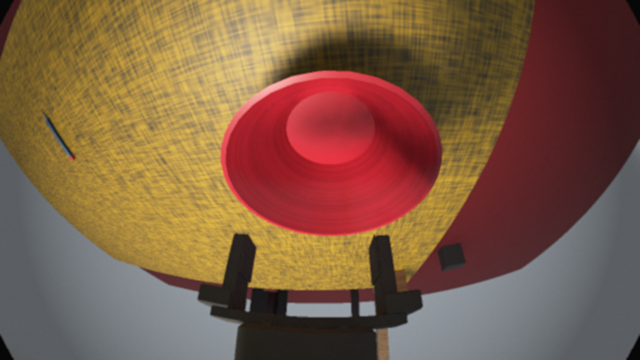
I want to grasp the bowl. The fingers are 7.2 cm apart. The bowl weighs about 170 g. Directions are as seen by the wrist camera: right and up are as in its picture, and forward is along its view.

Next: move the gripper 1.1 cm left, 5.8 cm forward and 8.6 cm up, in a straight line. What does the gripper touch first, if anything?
The bowl

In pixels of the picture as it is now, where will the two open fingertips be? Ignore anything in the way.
(260, 125) and (342, 123)

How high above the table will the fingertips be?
0.2 cm
